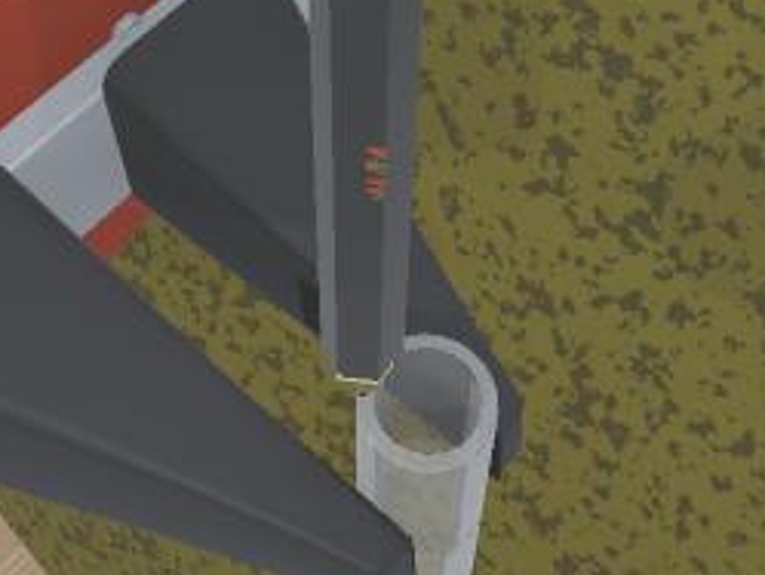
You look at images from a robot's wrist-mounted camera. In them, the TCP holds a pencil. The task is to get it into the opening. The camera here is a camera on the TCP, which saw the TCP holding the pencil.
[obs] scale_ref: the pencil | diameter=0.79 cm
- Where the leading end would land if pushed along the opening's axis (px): (362, 397)
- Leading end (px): (362, 393)
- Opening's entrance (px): (427, 399)
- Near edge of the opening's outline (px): (426, 454)
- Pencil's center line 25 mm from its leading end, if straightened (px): (362, 273)
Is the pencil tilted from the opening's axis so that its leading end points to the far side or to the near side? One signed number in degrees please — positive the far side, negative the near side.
0
